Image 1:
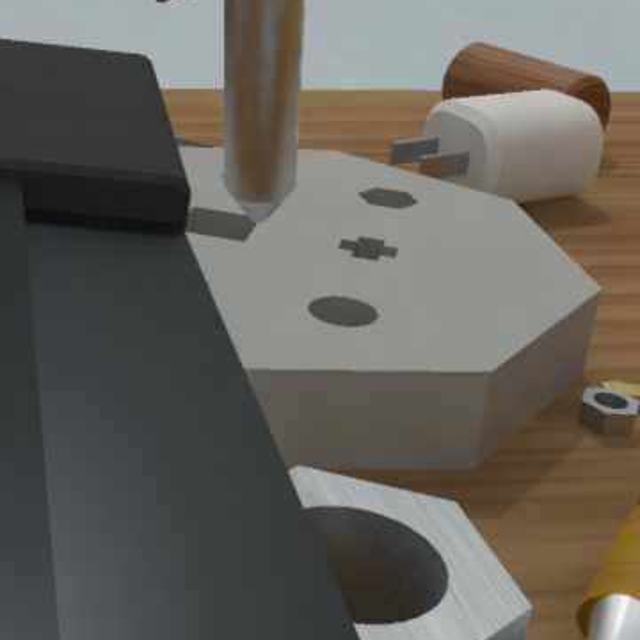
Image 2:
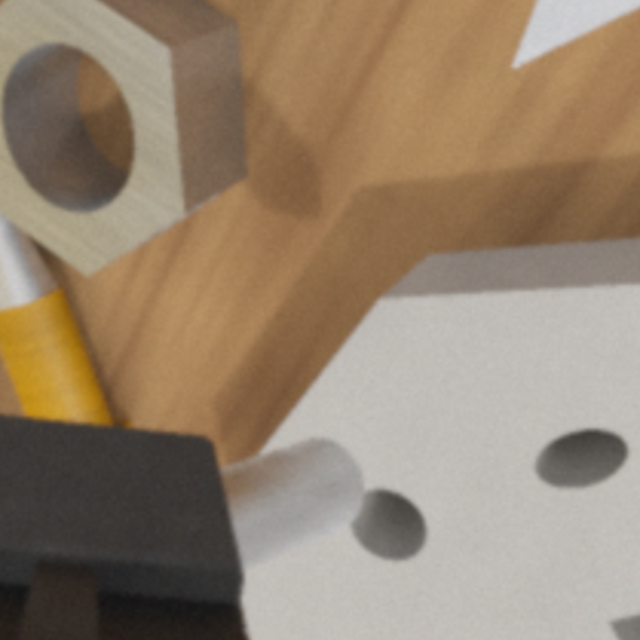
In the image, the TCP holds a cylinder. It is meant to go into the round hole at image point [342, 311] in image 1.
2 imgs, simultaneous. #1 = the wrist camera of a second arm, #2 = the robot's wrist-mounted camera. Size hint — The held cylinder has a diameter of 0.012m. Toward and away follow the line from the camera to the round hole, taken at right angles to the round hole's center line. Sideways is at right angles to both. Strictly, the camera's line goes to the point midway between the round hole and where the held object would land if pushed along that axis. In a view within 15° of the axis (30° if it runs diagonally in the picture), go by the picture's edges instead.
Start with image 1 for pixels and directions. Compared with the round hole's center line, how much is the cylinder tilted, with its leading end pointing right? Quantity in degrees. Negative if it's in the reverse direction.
3
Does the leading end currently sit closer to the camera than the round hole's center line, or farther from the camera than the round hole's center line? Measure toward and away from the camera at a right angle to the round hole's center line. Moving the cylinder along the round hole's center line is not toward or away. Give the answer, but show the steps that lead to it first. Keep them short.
Image 1: leading end at (258, 216), round hole at (342, 311)
Image 2: leading end at (351, 473), round hole at (387, 525)
Let g be the gap along the axis, d the offset away from image 1's camera, and s the offset to the right in image 1
s ≈ -16.6 mm
In image 1 it looks 14.0 mm out along the axis: 0.91 g + 0.42 d + 0.02 s = 14.0
In image 2 it looks -7.8 mm across the axis (right is positive): 0.94 d - 0.34 s = -7.8
Solving: g = 22.4 mm, d = -14.3 mm
Final answer: Closer
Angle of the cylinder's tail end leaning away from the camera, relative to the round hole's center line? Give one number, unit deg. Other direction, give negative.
-16
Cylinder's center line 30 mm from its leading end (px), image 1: (262, 60)
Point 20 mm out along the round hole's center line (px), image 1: (356, 210)
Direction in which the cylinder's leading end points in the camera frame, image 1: [0.06, 0.78, 0.62]
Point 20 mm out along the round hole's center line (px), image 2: (335, 593)
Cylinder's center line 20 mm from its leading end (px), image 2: (263, 507)
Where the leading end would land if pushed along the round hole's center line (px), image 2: (413, 403)
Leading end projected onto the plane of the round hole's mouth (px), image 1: (247, 333)
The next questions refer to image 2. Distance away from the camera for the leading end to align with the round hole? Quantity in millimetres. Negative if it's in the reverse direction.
20.1
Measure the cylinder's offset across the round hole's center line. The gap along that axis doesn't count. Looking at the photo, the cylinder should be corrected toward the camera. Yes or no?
No
